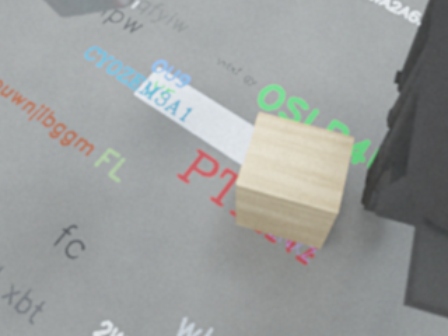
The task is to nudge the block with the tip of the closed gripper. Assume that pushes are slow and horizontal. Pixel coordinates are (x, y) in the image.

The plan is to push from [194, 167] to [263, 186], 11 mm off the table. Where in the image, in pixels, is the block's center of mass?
[291, 183]

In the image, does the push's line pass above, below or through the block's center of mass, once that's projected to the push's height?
Through it

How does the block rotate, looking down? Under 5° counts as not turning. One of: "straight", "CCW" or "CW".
straight
